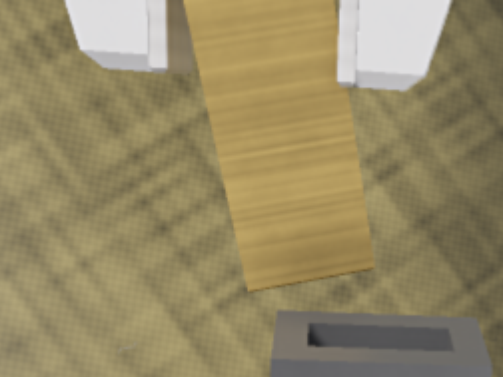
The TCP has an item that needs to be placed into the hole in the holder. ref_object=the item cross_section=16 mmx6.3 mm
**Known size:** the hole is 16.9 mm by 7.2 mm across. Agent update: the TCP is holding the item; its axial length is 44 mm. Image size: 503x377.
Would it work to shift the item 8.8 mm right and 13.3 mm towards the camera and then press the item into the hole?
No. Swing the item's back end 11° right, pivoting on its tip. Roll it 7° clockwise, as seen from its back end. Then make that move, and slide it straight in.
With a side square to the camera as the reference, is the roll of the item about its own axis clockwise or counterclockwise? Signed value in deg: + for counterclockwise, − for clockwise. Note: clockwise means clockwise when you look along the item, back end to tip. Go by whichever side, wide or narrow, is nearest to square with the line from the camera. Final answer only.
2
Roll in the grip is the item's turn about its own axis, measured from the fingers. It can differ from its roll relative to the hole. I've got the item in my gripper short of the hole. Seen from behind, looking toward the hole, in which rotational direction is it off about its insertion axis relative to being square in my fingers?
Counter-clockwise
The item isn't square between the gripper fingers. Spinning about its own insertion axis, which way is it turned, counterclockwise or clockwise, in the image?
counterclockwise
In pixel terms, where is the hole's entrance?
(380, 337)
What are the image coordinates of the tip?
(309, 273)
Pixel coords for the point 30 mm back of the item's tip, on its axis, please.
(261, 17)
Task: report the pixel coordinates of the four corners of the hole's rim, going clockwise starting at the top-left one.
(308, 322), (448, 328), (454, 351), (307, 346)
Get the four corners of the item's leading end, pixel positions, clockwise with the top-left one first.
(246, 277), (368, 255), (375, 269), (248, 293)
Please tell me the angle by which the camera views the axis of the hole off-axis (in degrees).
68°
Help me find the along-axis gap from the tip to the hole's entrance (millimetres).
2.7 mm
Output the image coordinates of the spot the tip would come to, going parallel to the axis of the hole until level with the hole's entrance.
(309, 294)
